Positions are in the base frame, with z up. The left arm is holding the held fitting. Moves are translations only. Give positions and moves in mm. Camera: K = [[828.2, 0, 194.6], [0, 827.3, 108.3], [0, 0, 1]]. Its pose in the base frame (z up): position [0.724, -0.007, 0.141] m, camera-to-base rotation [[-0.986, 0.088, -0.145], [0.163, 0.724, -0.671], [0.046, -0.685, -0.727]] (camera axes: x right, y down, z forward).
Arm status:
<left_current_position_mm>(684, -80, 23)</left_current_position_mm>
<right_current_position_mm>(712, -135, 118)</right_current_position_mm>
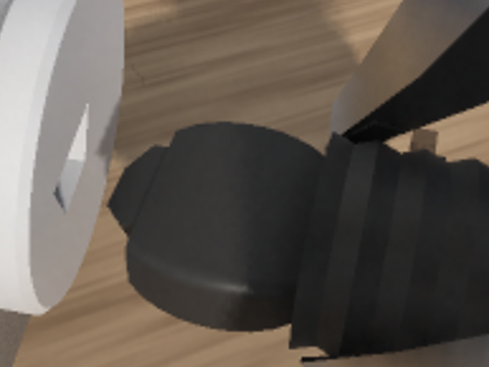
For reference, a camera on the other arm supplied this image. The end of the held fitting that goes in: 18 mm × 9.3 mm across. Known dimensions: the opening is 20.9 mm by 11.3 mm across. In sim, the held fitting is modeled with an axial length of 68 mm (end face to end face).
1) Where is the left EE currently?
(684, -80, 23)
